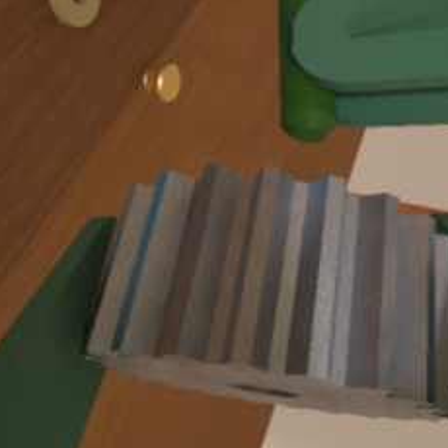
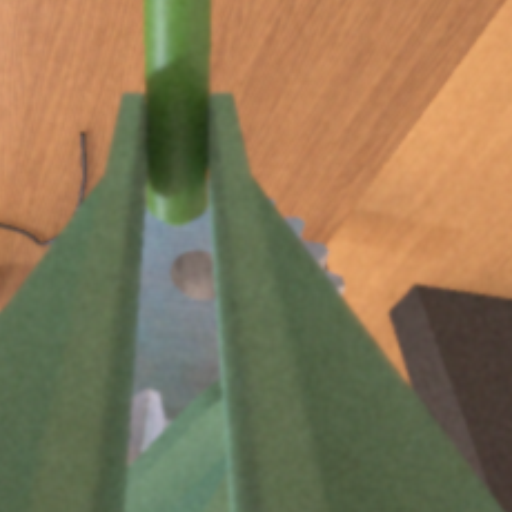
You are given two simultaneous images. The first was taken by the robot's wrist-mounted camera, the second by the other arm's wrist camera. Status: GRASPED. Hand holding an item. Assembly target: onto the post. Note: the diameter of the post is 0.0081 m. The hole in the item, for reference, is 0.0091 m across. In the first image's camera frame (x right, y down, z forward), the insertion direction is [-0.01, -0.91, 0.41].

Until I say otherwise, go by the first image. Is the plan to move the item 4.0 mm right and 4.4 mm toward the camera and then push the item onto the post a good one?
Not yet. Swing the item's back end 9° right and 4° away from the camera, pivoting on its leading end. Then make that move, and guide it straight on.
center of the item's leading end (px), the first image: (283, 242)
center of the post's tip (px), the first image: (309, 136)
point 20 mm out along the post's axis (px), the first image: (315, 279)
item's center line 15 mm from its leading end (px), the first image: (267, 356)
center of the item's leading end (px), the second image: (200, 274)
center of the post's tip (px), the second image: (177, 215)
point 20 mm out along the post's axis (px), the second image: (177, 331)
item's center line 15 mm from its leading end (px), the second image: (189, 339)
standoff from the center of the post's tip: 13.9 mm
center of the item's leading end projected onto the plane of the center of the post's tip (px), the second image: (201, 194)
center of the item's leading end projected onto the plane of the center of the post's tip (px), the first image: (282, 150)
